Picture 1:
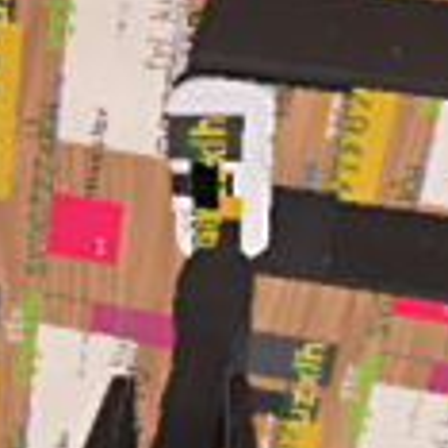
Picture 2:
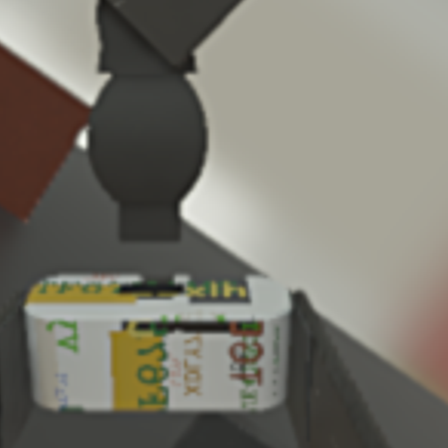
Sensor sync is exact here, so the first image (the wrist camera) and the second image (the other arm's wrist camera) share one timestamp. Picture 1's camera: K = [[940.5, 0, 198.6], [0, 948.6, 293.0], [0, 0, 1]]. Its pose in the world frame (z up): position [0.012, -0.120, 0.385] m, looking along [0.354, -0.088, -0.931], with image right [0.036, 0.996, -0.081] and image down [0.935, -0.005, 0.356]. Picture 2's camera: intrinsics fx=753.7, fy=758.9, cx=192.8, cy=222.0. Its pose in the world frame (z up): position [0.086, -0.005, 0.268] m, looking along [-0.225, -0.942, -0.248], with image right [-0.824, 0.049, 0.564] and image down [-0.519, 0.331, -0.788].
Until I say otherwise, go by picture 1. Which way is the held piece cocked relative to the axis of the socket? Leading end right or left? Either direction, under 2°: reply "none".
Right

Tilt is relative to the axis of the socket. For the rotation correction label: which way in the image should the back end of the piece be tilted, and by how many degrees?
Right, 7.7°
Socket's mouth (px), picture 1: [205, 186]
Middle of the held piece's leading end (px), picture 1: [231, 237]
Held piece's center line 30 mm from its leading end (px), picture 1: [201, 388]
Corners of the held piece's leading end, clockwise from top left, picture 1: [222, 216], [241, 219], [240, 256], [222, 253]
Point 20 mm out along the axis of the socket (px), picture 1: [200, 276]
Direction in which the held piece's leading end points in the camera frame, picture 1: [0.18, -0.81, 0.56]
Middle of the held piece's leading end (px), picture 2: [150, 239]
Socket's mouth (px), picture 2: [152, 288]
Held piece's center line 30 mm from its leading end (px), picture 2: [148, 62]
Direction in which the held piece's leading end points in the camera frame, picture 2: [0.00, 0.98, 0.20]
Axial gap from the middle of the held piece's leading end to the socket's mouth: 1.15 cm
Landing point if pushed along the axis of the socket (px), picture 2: [152, 300]
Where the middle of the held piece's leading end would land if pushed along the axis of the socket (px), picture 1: [233, 186]
